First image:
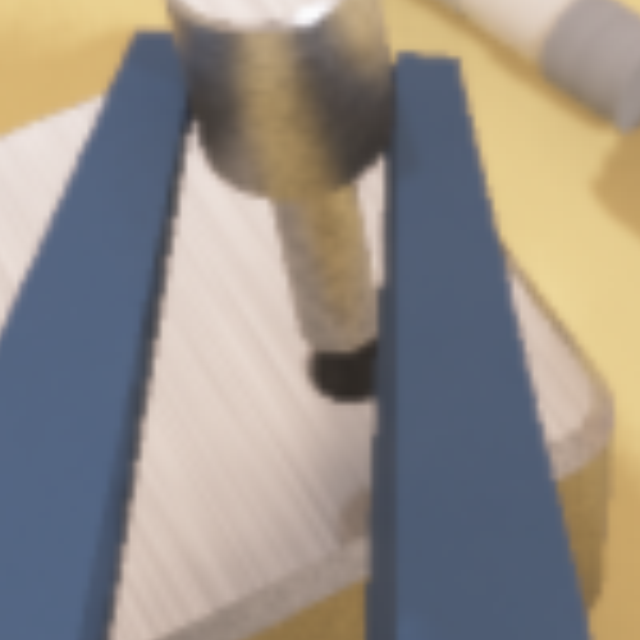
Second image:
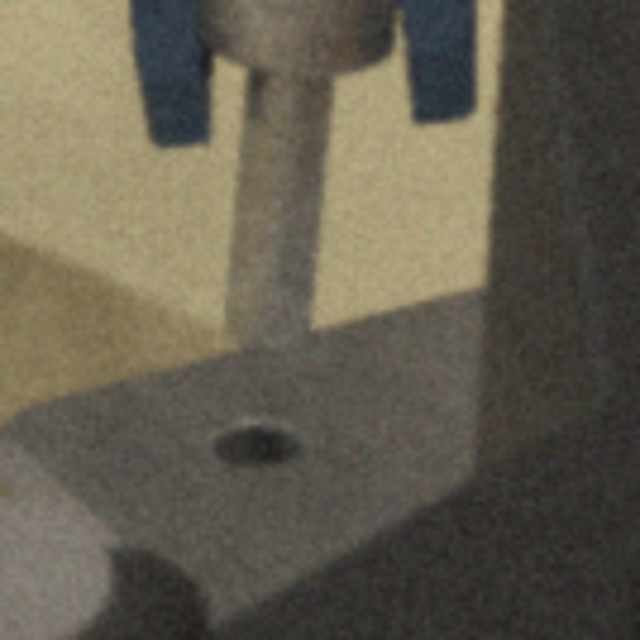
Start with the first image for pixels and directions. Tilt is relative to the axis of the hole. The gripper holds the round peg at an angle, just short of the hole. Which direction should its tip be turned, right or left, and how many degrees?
Left, 6 degrees
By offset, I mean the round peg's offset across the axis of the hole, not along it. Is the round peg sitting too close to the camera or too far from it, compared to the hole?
Too close
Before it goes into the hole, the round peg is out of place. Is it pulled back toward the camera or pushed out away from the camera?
Pulled back
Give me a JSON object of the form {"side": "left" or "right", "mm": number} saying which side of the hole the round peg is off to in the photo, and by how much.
{"side": "left", "mm": 0.8}
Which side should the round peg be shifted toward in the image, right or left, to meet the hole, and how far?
Right, 0.8 mm
